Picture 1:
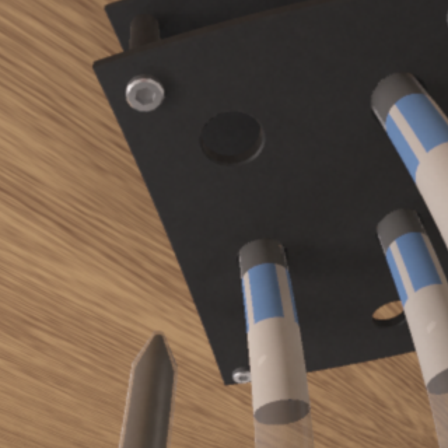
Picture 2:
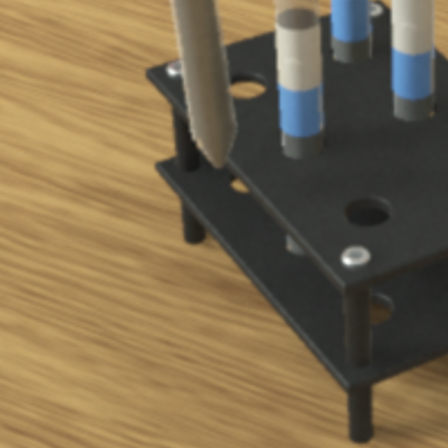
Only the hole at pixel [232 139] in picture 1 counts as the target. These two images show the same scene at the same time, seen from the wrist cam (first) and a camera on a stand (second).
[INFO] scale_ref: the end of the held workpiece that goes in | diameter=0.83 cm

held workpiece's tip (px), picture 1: x=158, y=333
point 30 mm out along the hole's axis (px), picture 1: x=262, y=307
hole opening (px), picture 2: x=244, y=84
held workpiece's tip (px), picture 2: x=219, y=165
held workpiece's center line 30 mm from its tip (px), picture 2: x=199, y=32
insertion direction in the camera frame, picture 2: [-0.06, 0.82, 0.57]
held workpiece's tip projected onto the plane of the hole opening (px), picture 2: x=222, y=195
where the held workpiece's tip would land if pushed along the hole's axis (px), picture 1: x=159, y=302
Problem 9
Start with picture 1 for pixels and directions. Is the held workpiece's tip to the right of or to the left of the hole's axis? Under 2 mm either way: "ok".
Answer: left
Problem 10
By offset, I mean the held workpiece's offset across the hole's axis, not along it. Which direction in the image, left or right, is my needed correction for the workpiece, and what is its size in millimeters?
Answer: Right, 14 mm
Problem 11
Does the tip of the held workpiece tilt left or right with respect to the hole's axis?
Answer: right
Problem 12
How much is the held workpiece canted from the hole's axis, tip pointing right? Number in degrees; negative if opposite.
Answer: 3
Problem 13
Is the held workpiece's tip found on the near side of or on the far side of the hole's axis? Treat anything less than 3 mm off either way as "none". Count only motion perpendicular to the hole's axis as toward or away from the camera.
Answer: far side
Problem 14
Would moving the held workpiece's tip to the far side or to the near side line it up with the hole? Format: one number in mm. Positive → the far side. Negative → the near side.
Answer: -37
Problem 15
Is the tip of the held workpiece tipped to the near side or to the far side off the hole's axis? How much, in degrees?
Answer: far side, 1 degree
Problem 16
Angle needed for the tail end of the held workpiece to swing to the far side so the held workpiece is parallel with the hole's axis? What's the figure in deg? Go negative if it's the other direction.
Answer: 1
